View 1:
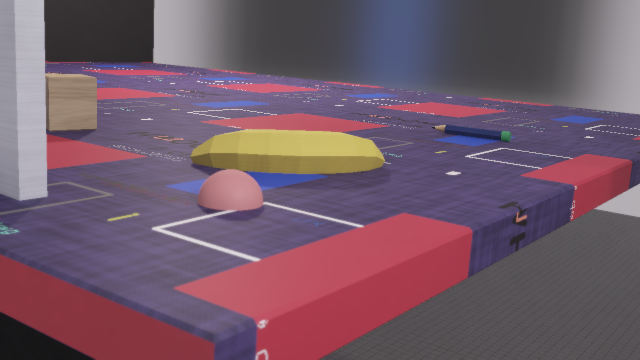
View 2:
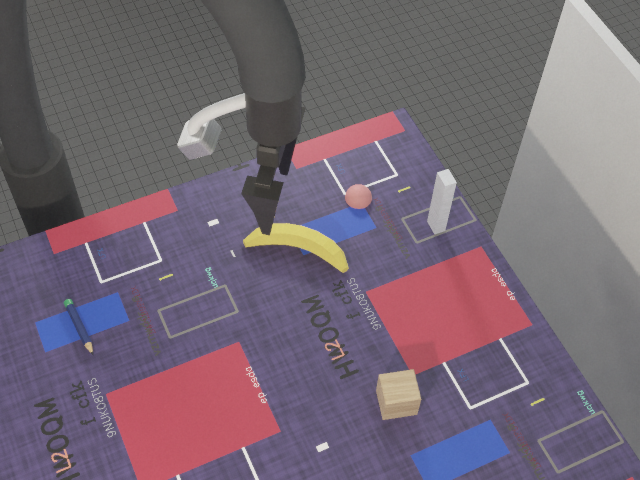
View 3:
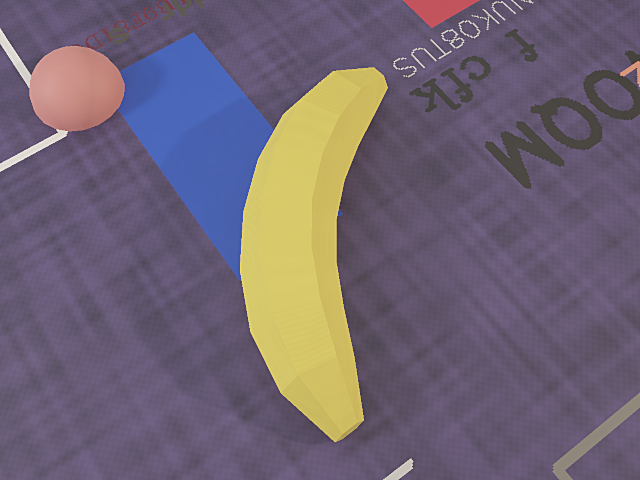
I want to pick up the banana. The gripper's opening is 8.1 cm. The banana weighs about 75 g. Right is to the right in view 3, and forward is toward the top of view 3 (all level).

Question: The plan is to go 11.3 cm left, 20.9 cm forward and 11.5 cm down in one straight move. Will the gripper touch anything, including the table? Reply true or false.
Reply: true
